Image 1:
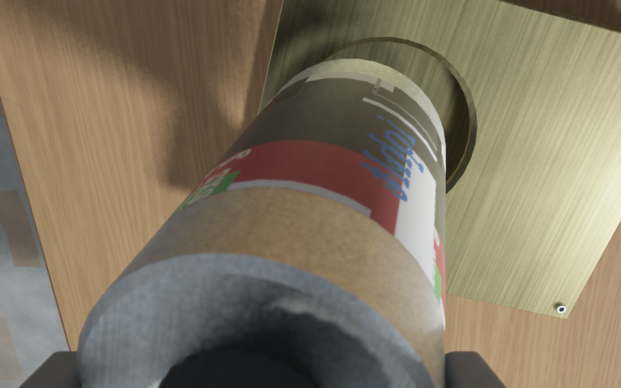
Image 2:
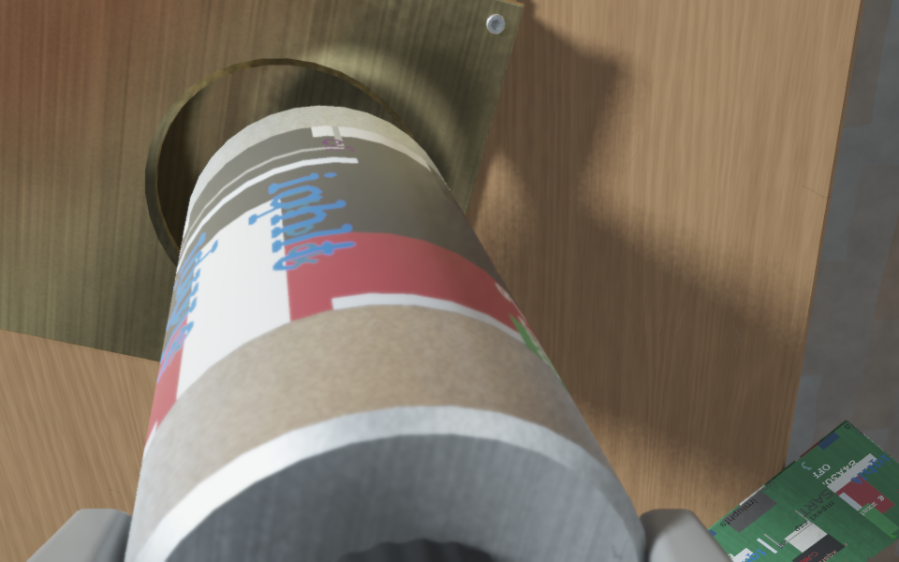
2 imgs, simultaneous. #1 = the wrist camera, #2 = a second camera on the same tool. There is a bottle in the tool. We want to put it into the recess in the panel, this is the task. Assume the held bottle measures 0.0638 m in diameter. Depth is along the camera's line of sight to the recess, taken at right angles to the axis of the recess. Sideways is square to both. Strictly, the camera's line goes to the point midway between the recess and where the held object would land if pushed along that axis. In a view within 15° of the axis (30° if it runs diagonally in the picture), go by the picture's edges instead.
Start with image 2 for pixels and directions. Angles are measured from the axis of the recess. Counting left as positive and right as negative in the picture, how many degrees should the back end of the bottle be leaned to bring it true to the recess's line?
11°
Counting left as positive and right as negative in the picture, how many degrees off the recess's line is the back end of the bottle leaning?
-11°
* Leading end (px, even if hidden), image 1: (351, 148)
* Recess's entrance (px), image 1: (377, 136)
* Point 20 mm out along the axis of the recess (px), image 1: (383, 157)
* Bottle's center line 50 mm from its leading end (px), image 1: (326, 214)
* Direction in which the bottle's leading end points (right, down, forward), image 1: [0.20, -0.44, 0.88]
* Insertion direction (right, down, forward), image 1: [0.00, -0.44, 0.90]
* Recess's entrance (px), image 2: (289, 202)
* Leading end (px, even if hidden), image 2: (322, 232)
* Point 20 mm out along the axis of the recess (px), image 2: (275, 232)
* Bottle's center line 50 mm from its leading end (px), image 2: (341, 333)
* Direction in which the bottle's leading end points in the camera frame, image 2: [-0.20, -0.44, 0.88]
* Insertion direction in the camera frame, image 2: [0.00, -0.44, 0.90]
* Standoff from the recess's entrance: 15.8 mm
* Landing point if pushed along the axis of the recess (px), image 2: (330, 208)
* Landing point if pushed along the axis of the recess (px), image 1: (349, 132)
